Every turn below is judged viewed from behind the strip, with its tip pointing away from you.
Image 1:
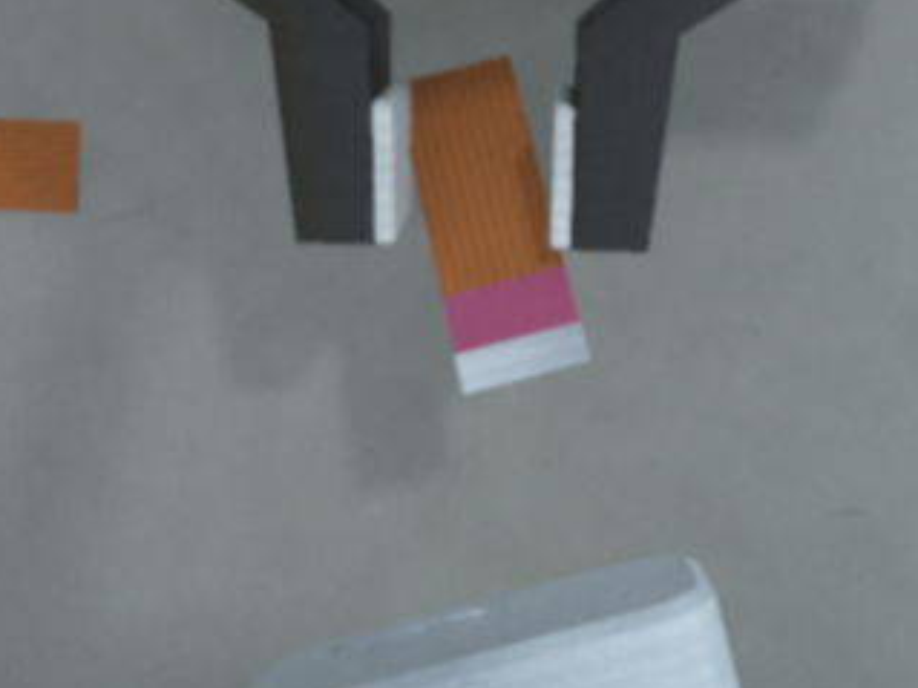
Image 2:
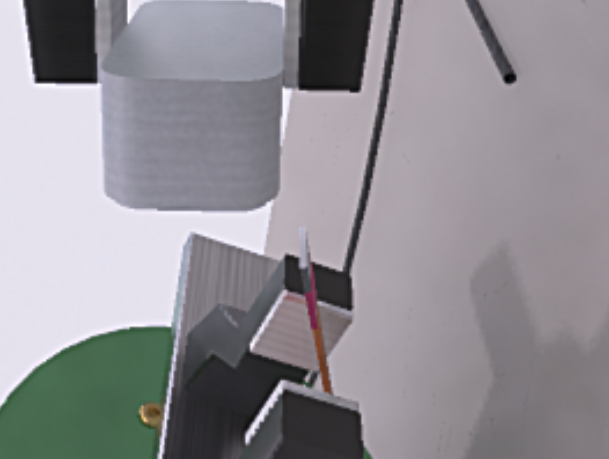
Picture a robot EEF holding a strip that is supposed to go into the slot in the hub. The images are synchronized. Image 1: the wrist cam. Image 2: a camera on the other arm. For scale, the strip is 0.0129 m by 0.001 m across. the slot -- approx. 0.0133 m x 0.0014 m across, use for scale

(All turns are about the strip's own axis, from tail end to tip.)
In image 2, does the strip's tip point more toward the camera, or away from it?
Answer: toward

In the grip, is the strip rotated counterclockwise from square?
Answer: no
